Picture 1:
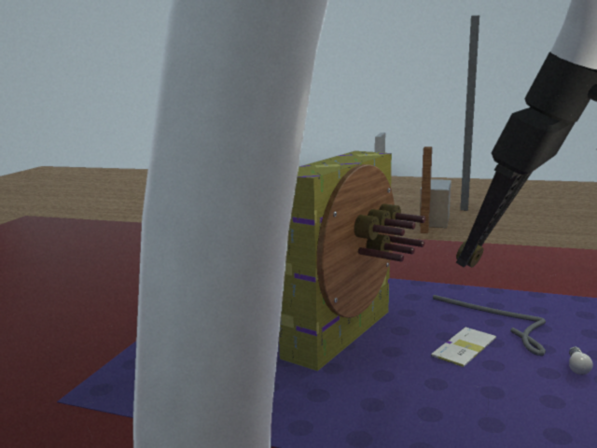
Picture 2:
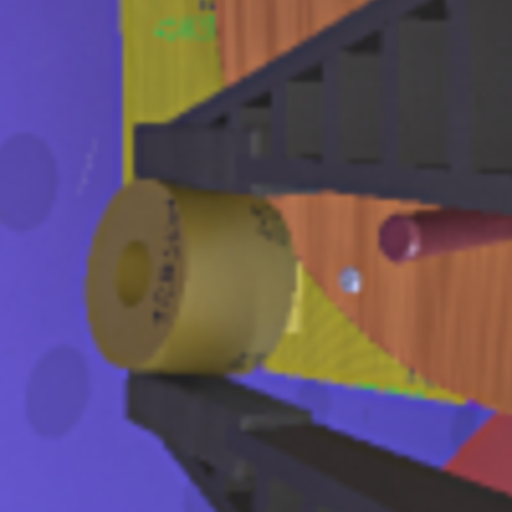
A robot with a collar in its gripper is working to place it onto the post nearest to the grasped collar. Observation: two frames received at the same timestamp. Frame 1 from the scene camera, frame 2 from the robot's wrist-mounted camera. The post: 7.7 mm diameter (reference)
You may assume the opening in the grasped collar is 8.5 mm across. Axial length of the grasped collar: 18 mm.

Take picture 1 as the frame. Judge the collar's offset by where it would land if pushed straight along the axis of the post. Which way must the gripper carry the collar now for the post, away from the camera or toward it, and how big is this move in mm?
Toward the camera, 3 mm.
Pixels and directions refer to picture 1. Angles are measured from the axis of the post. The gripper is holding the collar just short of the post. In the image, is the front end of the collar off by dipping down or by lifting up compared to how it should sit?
up
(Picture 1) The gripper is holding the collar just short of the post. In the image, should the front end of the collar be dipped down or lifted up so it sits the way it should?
down
